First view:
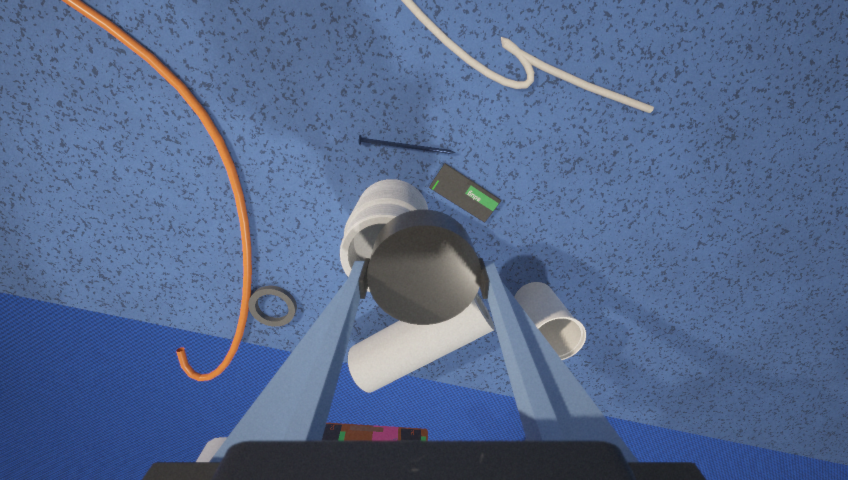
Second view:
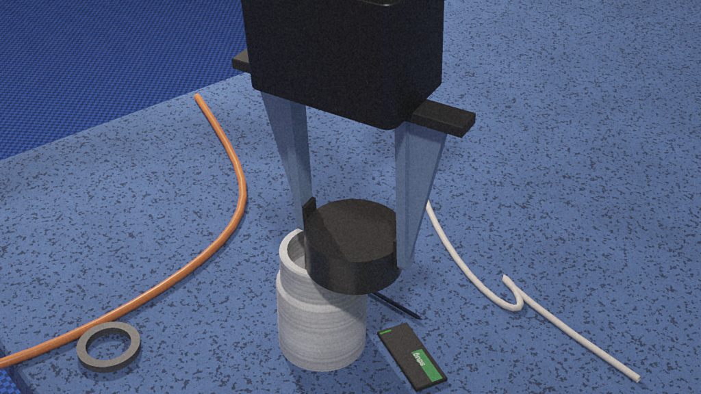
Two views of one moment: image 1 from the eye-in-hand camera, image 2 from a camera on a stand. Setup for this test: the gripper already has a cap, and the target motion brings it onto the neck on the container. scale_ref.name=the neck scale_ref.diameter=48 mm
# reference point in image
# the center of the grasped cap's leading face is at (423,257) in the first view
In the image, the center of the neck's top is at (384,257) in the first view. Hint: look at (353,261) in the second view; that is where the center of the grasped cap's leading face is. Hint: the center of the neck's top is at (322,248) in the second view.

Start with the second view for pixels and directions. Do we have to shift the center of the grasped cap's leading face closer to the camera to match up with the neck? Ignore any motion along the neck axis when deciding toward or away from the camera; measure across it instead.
No
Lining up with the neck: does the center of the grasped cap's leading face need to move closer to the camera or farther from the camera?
Farther
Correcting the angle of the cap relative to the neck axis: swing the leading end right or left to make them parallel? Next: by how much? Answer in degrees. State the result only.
0 degrees
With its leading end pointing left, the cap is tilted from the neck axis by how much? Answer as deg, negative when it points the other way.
0
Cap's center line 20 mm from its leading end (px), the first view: (424,275)
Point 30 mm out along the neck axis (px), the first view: (379,287)
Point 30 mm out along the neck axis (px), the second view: (322,205)
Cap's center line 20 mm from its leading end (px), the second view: (354,233)
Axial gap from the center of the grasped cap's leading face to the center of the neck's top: 0 mm
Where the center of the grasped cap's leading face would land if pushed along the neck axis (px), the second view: (353,262)
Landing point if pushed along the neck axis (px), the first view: (423,256)
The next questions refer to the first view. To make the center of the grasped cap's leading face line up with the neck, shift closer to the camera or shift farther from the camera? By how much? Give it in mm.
Farther, 2 mm
